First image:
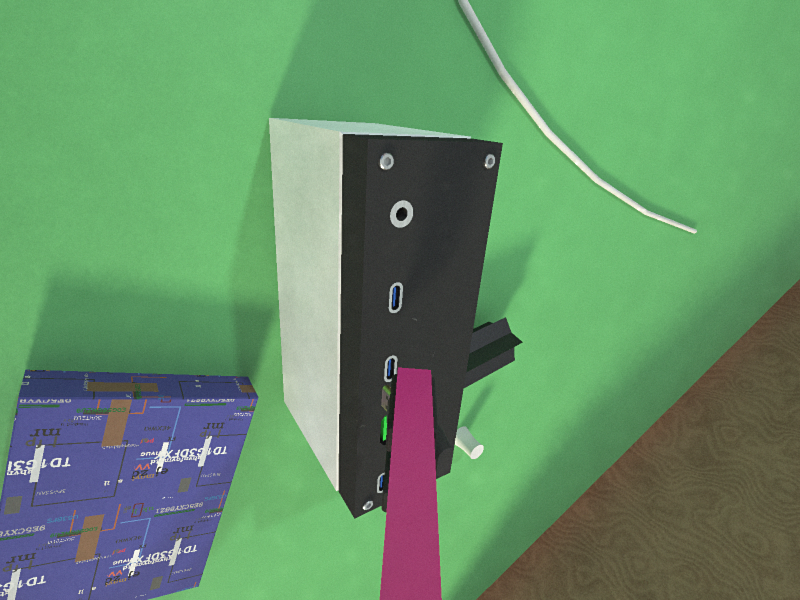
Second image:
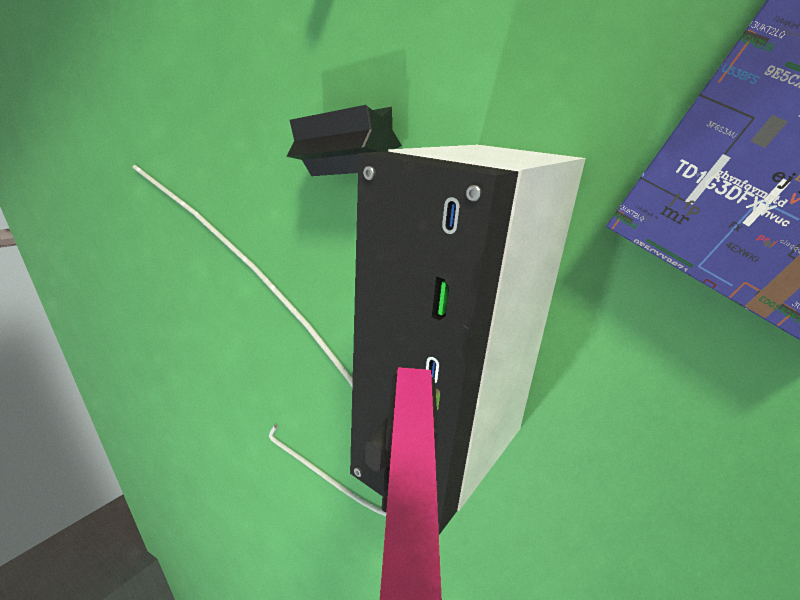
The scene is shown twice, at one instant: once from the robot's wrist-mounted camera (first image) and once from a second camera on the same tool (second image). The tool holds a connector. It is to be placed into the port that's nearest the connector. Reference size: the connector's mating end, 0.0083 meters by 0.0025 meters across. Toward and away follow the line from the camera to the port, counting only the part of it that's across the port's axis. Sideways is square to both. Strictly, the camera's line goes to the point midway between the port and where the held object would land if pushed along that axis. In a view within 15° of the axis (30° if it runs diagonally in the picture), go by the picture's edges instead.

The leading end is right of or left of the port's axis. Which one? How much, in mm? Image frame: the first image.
left, 7.4 mm
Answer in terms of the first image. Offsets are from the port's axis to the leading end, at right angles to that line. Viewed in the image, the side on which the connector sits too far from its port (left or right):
Left
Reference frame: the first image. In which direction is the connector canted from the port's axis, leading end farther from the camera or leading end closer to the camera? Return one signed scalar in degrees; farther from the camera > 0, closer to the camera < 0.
1
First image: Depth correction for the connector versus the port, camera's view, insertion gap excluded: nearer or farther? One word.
farther
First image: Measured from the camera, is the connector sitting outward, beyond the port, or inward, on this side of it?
Inward
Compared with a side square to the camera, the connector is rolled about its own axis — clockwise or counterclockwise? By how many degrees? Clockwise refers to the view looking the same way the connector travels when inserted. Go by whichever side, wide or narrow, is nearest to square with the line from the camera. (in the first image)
clockwise, 35°
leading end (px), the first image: (384, 395)
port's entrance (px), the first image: (390, 368)
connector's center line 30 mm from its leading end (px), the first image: (442, 459)
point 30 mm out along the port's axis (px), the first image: (443, 420)
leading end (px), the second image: (436, 399)
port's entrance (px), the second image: (432, 370)
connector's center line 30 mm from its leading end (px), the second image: (375, 454)
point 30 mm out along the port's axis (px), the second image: (376, 413)
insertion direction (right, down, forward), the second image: [0.60, -0.30, 0.74]
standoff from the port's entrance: 12.1 mm
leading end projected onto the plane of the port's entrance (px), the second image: (455, 382)
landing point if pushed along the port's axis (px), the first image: (366, 375)
